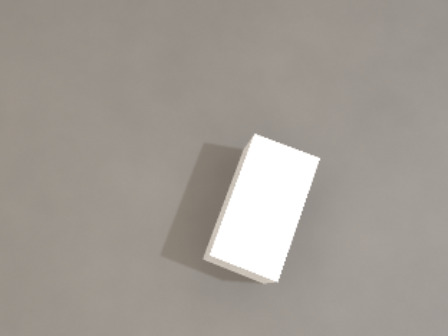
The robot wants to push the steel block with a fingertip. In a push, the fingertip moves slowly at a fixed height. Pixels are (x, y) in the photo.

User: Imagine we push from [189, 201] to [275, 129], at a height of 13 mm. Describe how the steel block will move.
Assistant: It slides, and turns clockwise by about 20° (seen from above).
